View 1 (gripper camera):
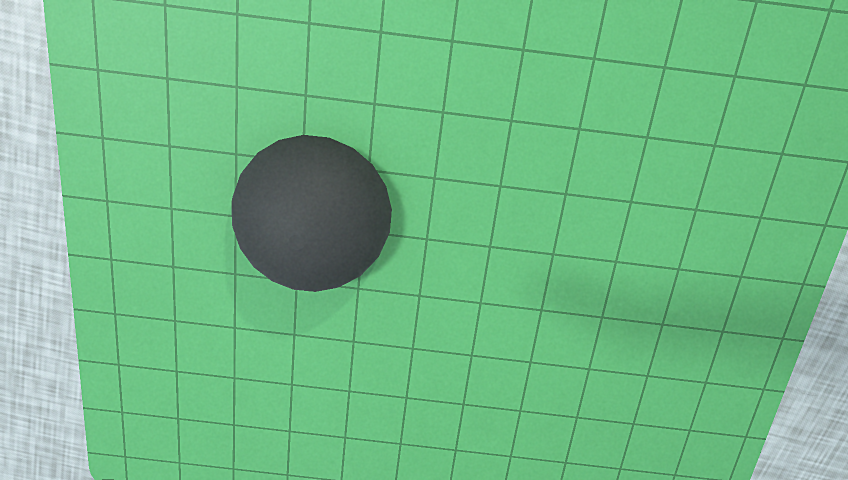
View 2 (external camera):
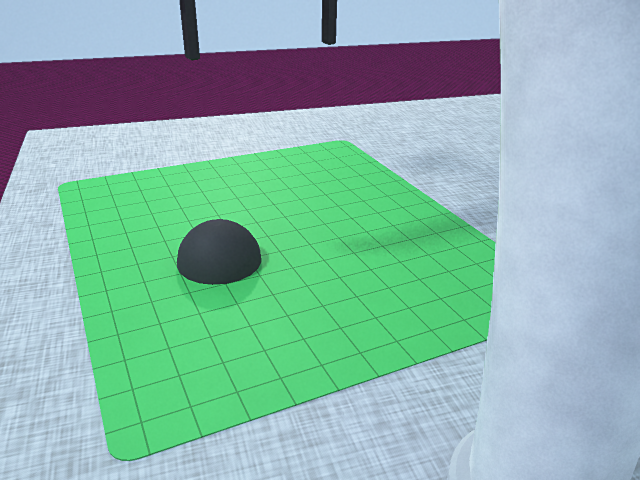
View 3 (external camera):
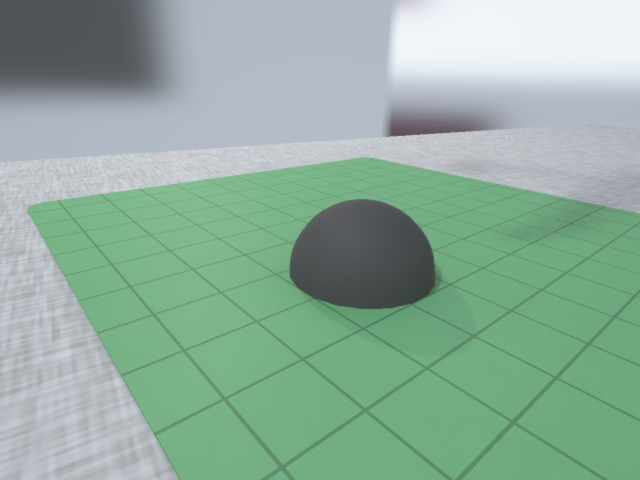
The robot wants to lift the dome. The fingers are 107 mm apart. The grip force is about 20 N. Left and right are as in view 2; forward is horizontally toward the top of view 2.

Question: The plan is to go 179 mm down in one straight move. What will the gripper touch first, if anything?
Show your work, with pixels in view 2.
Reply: Path of the gripper's tip: (264, 50) to (271, 253)
Height above the table: 173 mm to -5 mm
After 139 mm, a finger hits the dome at (209, 227).
Answer: The dome
